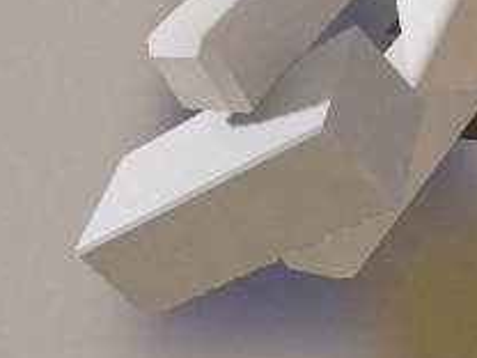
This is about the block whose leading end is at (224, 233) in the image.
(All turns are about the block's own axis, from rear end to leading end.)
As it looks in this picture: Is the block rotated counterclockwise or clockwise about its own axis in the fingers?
counterclockwise
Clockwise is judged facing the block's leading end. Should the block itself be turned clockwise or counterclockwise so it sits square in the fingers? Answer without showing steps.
clockwise
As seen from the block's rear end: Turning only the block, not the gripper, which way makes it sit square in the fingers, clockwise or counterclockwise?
counterclockwise
